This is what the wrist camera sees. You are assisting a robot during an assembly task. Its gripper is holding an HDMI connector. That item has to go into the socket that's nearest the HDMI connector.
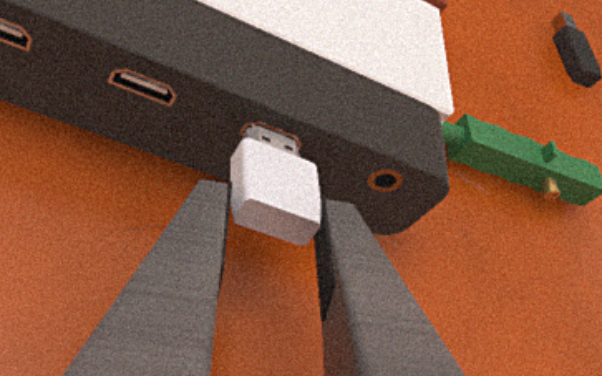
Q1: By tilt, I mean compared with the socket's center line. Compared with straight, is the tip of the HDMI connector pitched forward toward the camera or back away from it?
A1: The tip is pitched back away from the camera.
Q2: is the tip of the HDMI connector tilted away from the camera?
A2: yes
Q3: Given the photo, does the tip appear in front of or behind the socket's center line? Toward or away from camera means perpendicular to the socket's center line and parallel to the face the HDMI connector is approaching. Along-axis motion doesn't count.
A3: in front
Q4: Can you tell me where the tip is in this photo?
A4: (272, 139)
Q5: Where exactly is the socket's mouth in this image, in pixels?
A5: (272, 136)
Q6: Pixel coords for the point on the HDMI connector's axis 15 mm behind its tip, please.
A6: (274, 179)
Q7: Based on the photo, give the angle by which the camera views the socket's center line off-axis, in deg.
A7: 47
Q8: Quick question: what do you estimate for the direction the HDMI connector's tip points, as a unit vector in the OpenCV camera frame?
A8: [-0.04, -0.69, 0.72]
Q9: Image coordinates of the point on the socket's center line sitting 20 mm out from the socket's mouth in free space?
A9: (268, 199)
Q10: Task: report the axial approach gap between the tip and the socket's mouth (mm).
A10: 3.8
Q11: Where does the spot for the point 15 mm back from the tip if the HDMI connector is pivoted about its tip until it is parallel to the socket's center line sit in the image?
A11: (269, 187)
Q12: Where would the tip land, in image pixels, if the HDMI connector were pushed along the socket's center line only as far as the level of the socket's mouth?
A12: (273, 127)
